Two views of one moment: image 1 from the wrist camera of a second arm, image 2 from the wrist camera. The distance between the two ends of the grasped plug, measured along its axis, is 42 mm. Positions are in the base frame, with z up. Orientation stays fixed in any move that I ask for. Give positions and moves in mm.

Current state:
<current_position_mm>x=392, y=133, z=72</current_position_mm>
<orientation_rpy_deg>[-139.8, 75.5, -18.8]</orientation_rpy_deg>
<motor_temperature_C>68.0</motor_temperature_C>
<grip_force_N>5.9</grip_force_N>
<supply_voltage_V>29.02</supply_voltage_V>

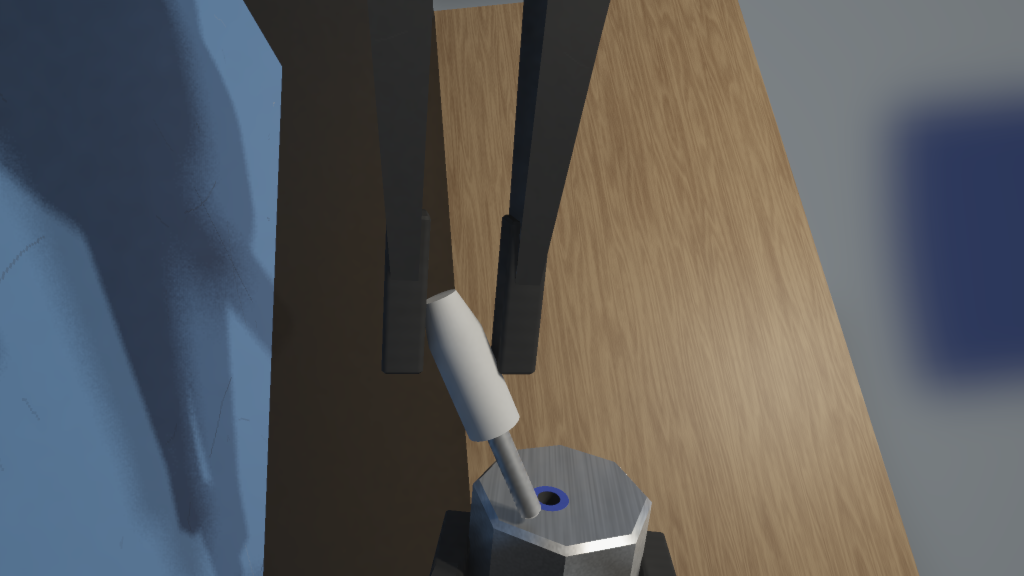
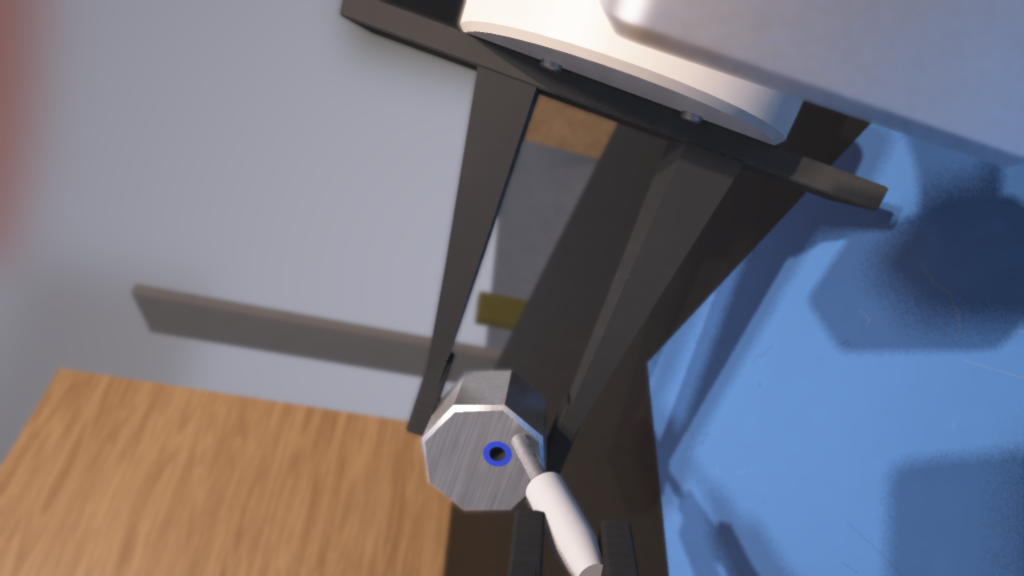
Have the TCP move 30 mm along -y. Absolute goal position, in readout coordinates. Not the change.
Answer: x=392, y=103, z=72
